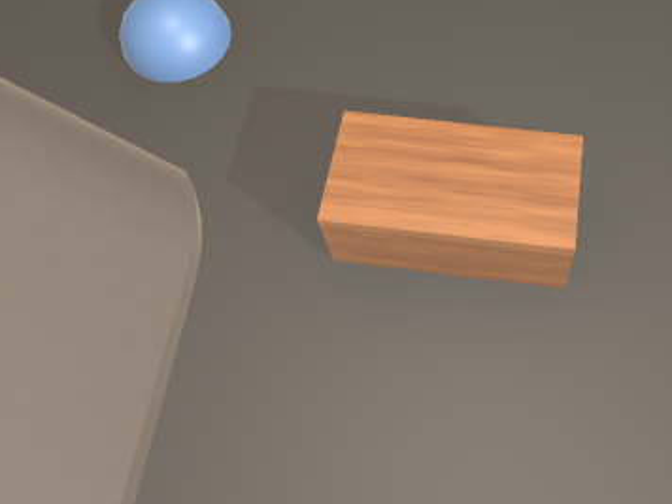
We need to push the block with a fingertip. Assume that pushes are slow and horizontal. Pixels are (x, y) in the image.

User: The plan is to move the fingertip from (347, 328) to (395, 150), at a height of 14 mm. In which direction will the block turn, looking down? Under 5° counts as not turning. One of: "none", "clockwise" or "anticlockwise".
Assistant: clockwise
